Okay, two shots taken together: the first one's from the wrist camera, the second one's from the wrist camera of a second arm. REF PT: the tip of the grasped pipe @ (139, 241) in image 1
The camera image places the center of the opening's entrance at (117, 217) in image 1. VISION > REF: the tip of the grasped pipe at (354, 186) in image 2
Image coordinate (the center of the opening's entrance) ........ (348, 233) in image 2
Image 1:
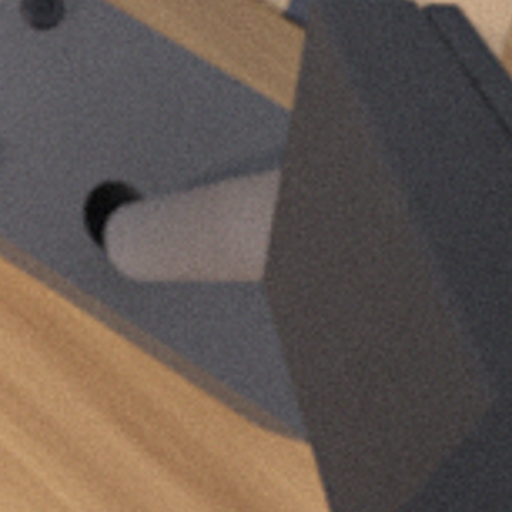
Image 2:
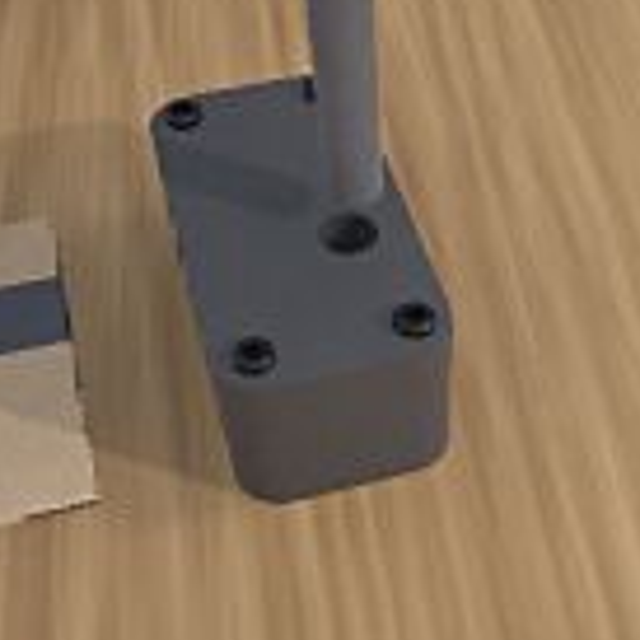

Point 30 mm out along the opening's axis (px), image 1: (179, 205)
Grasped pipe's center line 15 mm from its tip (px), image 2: (347, 97)
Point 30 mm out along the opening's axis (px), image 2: (334, 53)
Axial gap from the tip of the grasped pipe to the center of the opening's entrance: 6 mm
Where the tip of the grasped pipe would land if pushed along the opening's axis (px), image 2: (356, 219)
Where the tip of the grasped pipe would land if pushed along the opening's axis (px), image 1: (128, 242)

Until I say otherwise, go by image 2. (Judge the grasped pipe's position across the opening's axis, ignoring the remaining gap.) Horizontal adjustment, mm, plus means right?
-1 mm

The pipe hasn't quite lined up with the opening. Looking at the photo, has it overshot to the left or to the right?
It has overshot to the right.

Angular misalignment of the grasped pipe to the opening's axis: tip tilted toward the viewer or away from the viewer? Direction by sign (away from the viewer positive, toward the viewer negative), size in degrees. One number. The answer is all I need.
0

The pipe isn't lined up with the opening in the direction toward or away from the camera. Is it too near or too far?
Too far

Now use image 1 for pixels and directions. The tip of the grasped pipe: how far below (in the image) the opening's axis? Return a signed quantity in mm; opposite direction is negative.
3
